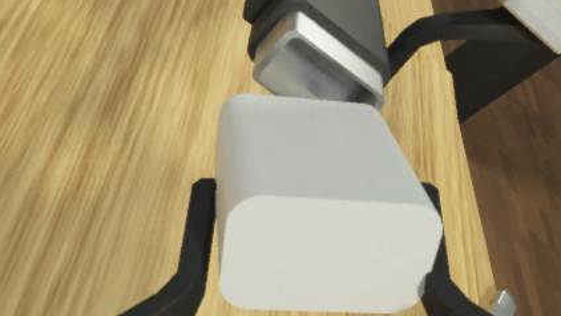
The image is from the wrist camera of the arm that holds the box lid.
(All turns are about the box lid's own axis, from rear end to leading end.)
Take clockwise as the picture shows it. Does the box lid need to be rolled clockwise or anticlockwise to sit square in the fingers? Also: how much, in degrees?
Anticlockwise, 8.2°

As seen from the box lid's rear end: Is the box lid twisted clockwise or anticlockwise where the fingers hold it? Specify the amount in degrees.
Clockwise, 8.2°
